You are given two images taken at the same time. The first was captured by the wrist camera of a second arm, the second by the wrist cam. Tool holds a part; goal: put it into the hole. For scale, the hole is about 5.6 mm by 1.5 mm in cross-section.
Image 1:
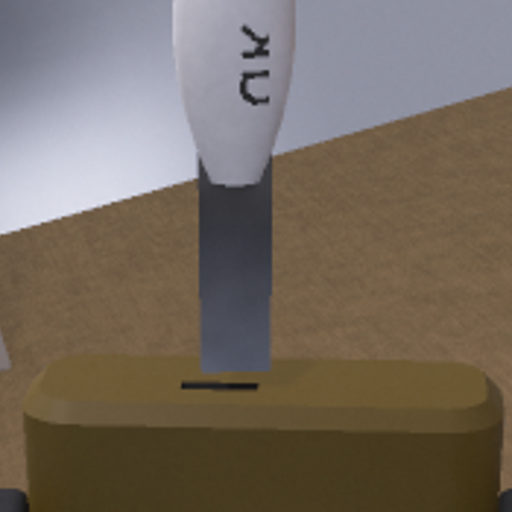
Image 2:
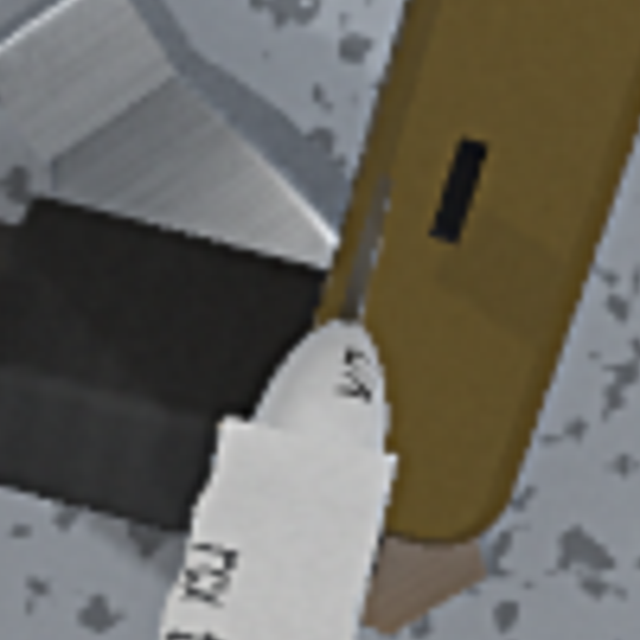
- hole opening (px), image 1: [219, 386]
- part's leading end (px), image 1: [235, 370]
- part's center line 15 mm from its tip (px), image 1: [234, 156]
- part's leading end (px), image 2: [377, 220]
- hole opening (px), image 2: [459, 191]
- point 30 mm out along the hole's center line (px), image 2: [388, 500]
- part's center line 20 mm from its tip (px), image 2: [322, 421]
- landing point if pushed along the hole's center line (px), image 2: [383, 196]
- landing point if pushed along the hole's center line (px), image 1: [235, 404]
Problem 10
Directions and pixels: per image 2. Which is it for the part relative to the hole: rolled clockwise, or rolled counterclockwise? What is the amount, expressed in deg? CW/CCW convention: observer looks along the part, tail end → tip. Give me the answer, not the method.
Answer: counterclockwise, 4 deg
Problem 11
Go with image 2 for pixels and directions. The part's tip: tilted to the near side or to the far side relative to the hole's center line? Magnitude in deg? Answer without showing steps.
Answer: 0 deg
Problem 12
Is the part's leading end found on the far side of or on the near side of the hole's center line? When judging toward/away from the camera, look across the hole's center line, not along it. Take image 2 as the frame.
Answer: far side
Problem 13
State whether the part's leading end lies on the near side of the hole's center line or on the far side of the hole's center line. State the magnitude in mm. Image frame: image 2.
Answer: far side, 1.2 mm
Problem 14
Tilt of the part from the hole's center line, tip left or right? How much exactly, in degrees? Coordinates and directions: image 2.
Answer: 0 deg
